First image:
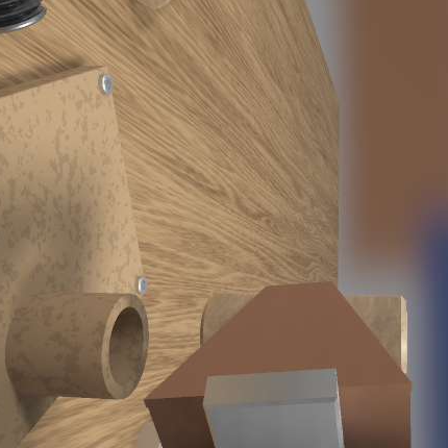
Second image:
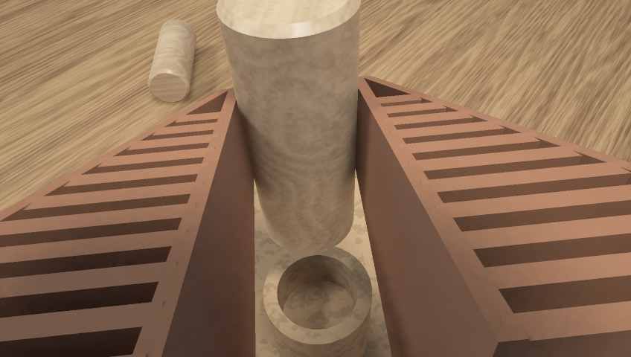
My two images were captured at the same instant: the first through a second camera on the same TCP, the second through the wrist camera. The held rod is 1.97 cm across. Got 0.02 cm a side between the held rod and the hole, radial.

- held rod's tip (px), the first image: (211, 329)
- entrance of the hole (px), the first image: (127, 345)
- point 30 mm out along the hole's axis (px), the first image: (236, 349)
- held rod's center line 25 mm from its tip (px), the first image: (303, 332)
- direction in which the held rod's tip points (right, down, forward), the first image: [-0.98, 0.01, 0.19]
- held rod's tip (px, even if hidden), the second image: (309, 218)
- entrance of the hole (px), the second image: (317, 290)
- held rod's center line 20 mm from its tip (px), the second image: (303, 154)
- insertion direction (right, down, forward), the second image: [0.04, 0.67, 0.74]
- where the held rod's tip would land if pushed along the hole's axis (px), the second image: (313, 268)
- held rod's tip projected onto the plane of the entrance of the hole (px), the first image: (135, 327)

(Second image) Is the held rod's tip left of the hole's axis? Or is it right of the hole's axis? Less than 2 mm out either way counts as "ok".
ok

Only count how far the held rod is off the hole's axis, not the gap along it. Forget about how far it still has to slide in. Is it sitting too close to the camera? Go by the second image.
No

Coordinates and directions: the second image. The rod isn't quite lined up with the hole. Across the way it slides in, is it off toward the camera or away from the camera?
away
